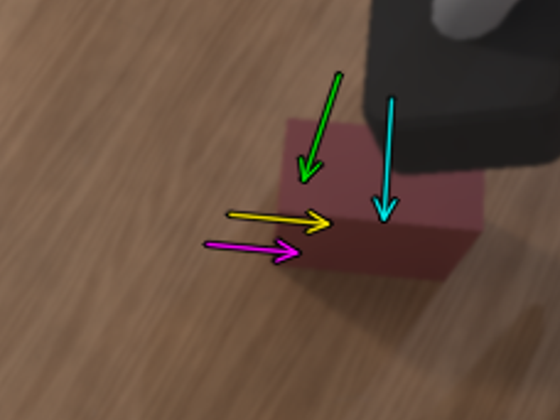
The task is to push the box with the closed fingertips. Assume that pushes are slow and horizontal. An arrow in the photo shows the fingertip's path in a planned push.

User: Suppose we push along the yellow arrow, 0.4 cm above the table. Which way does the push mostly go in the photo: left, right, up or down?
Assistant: right

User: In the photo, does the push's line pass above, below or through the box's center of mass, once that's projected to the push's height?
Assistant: Through it

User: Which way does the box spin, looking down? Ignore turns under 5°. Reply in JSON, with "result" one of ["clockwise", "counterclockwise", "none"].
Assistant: {"result": "none"}
